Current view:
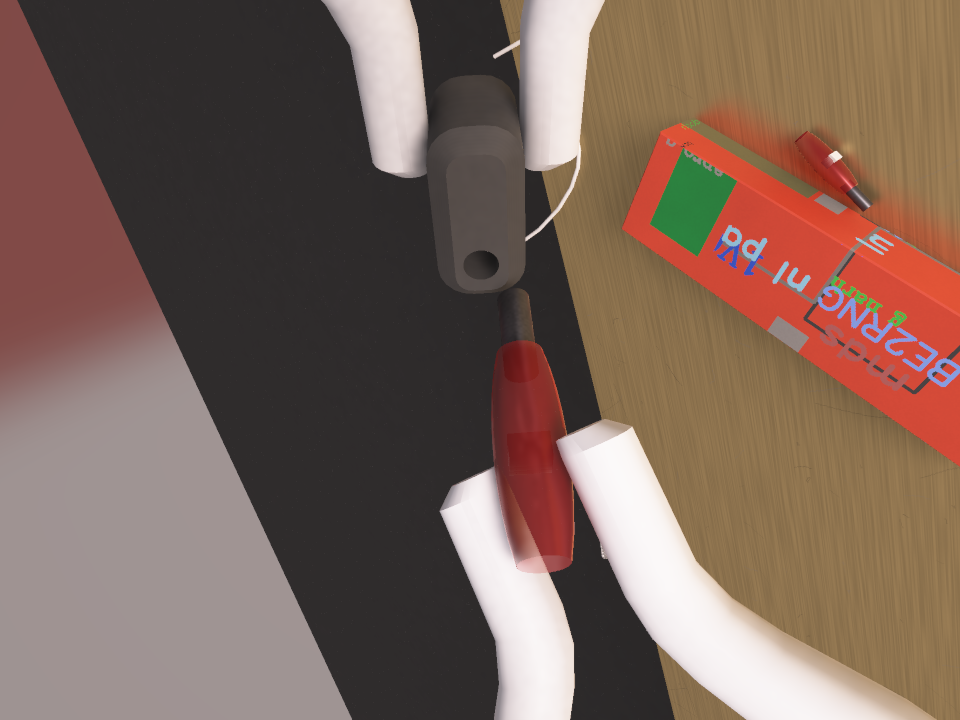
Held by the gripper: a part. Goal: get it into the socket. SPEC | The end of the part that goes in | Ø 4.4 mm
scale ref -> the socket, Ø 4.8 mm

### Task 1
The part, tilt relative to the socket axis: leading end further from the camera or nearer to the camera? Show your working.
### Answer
Leading end at (512, 297)
30 mm back along its center line: (537, 505)
If it were straight, that would be at (530, 477)
The difference has a component of 33.4 px further from the camera
At about 5.4 px/mm, that's 33.4 / 5.4 = 6.2 mm
Its tail end leans asin(6.2 / 30) = 12° that way, so its leading end points nearer to the camera
Final answer: nearer
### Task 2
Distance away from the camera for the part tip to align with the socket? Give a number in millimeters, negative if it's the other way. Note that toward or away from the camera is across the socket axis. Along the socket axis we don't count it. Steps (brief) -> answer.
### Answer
Leading end at (512, 297), socket at (481, 265)
Gap along the axis ≈ 1.4 mm
Pushed straight in, it lands at (512, 291)
Its miss has a component of 28.6 px further from the camera
Scale that way ≈ 5.92 px/mm
Offset = 28.6 / 5.92 = 4.8 mm
Final answer: -4.8
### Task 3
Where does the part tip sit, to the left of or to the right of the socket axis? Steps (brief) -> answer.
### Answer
Leading end at (512, 297), socket at (481, 265)
Gap along the axis ≈ 1.4 mm
Pushed straight in, it lands at (512, 291)
Its miss has a component of 29.1 px to the right
Scale that way ≈ 7.38 px/mm
Offset = 29.1 / 7.38 = 3.9 mm
Final answer: right
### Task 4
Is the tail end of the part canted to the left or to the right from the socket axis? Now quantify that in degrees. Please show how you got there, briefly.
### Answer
Leading end at (512, 297)
30 mm back along its center line: (537, 505)
If it were straight, that would be at (530, 477)
The difference has a component of 5.7 px to the right
At about 9.26 px/mm, that's 5.7 / 9.26 = 0.6 mm
Its tail end leans asin(0.6 / 30) = 1° that way, so its leading end points to the left
Final answer: right, 1 degree
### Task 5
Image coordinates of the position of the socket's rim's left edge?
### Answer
(463, 266)
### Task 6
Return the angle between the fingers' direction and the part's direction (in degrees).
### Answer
33 degrees
